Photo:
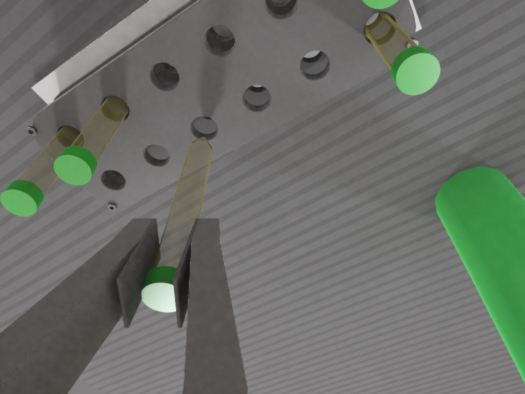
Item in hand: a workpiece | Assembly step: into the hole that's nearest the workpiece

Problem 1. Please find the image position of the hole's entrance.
(204, 128)

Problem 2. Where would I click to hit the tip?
(203, 139)

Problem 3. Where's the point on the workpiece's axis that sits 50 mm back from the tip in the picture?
(190, 192)

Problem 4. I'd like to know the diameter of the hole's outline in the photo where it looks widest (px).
27 px

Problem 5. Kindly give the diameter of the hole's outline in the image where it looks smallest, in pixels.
23 px

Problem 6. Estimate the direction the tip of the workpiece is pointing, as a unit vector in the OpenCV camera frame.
[0.01, -0.61, 0.79]

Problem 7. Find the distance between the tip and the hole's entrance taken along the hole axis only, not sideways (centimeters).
0.63 cm

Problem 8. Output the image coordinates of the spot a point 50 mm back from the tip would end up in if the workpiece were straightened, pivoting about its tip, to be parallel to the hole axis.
(190, 192)

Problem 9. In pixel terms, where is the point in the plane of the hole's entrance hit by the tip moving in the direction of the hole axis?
(204, 134)

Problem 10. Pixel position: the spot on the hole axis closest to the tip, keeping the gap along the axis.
(202, 133)

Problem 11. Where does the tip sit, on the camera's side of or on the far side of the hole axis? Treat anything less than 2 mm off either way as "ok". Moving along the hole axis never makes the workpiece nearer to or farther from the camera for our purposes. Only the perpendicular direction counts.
Far side
